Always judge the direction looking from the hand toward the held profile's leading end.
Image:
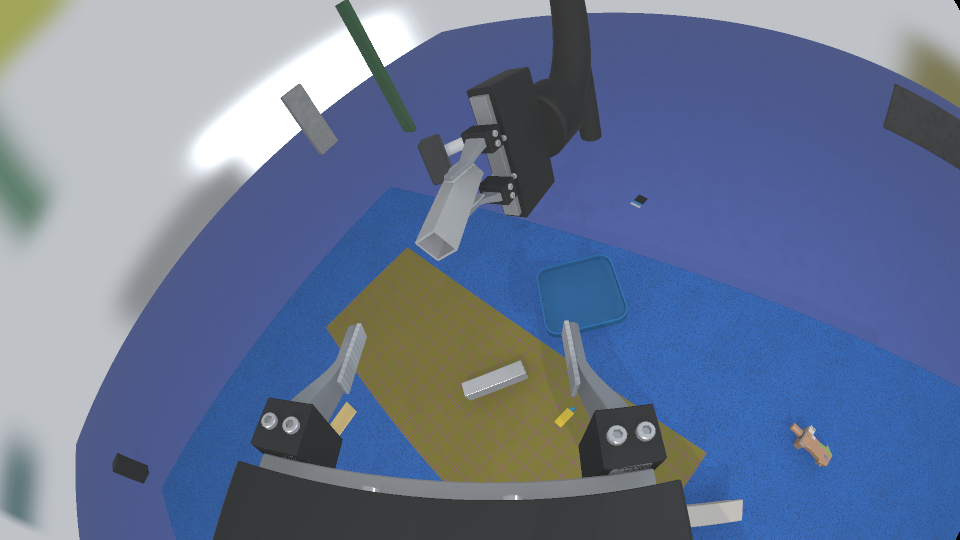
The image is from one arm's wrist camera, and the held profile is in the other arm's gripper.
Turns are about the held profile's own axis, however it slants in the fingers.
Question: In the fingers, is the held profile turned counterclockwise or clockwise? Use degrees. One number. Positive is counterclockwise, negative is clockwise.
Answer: -27
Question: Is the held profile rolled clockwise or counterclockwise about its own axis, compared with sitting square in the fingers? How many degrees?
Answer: Clockwise, 27 degrees
